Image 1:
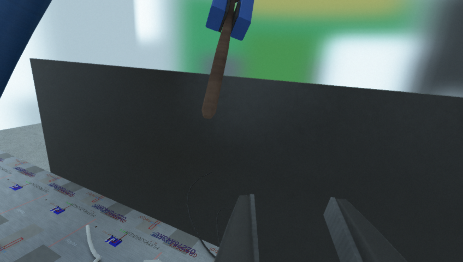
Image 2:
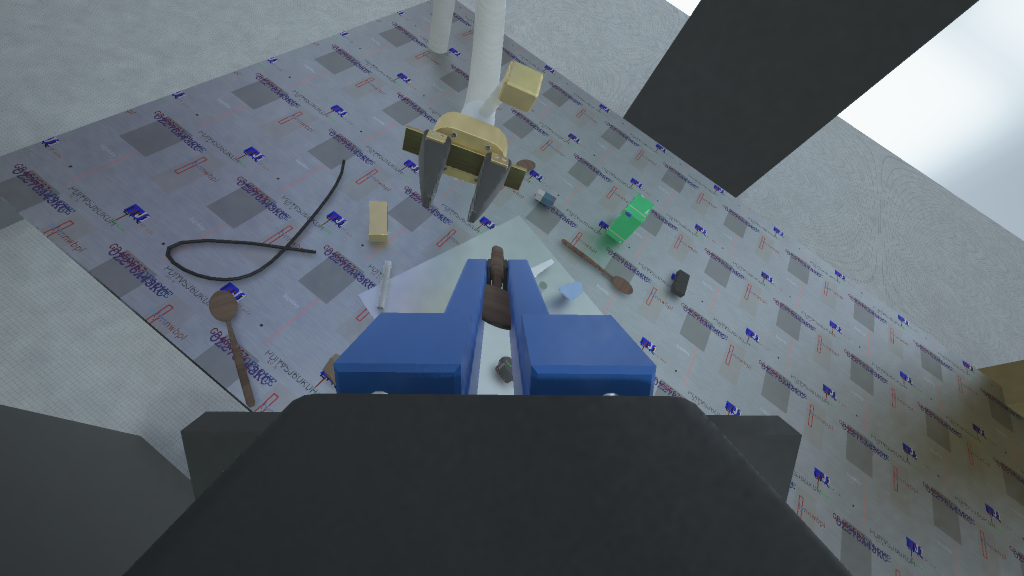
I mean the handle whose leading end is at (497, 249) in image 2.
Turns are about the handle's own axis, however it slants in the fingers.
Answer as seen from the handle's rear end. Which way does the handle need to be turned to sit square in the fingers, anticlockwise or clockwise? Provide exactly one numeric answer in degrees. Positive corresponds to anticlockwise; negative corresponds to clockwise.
+21.8

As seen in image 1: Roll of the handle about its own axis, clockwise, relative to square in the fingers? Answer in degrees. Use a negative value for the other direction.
-21.8

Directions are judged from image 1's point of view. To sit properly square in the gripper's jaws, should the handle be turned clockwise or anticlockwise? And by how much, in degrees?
21.8° clockwise

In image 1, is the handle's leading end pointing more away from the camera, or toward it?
toward
